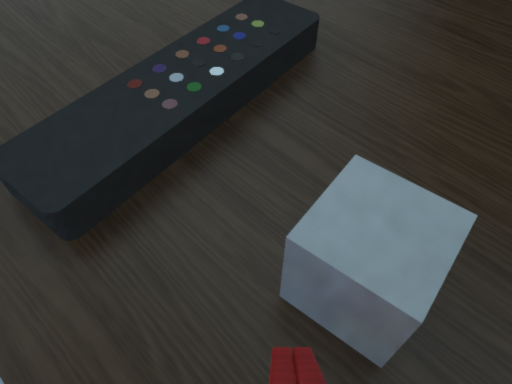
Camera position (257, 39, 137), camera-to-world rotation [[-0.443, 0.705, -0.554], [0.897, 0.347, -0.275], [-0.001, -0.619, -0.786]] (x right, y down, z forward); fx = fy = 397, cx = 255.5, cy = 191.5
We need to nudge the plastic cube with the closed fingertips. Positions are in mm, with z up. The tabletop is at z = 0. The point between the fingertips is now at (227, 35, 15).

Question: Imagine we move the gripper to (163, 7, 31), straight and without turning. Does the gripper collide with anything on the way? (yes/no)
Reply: yes

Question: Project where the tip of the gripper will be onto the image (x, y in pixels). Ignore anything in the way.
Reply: (291, 159)
